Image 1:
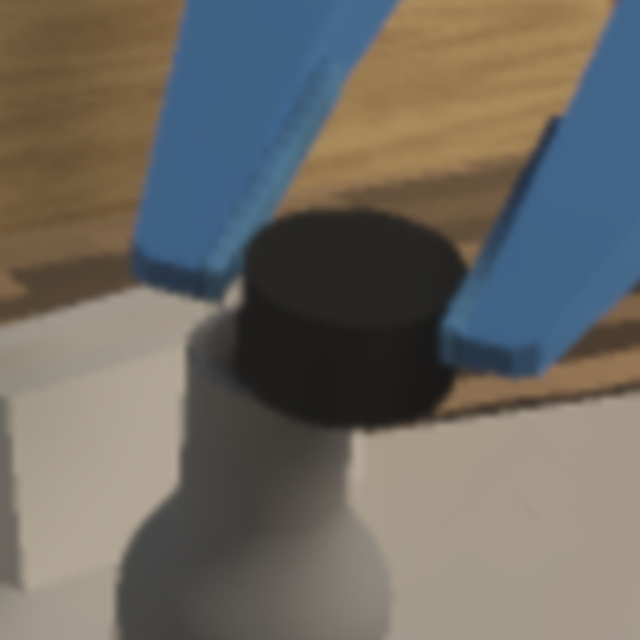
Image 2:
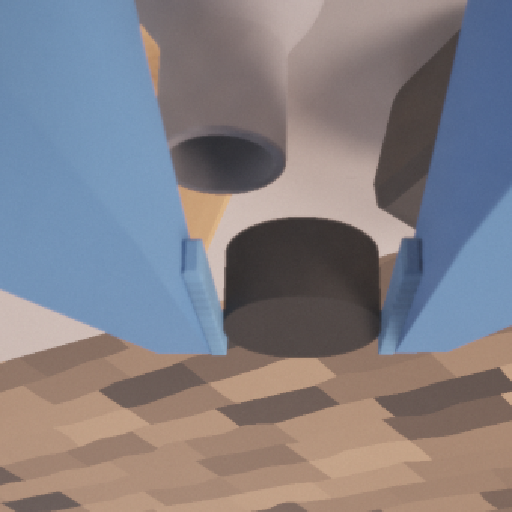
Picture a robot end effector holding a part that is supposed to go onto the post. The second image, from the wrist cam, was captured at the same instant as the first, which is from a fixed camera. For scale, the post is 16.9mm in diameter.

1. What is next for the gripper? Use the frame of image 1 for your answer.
Swing the part's rear end 2 deg nearer to the camera, pivoting on its leading end. Shift the part 7 mm to the left and 14 mm further from the camera. Then guide it straight on.

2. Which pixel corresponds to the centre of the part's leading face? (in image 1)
(344, 371)

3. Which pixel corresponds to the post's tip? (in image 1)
(274, 348)

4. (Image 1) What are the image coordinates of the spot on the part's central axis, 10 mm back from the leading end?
(354, 277)

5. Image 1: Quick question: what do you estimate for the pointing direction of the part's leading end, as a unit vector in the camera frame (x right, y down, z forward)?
[-0.07, 0.71, 0.70]

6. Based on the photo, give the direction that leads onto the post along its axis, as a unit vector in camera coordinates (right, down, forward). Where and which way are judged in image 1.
[-0.06, 0.68, 0.73]

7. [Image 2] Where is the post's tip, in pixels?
(220, 164)

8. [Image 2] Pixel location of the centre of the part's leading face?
(302, 253)

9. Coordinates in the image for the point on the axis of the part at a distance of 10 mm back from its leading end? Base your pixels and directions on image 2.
(302, 321)

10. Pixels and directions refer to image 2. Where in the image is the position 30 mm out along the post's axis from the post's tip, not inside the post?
(213, 388)

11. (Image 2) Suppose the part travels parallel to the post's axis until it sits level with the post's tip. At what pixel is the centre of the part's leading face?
(302, 205)

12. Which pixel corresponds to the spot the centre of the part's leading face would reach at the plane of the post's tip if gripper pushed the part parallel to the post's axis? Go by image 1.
(338, 436)

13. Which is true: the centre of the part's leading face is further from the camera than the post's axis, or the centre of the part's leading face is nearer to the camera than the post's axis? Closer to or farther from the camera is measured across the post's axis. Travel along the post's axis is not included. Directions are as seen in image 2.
further

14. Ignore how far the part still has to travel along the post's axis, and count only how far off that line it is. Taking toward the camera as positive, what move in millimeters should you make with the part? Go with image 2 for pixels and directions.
11 mm
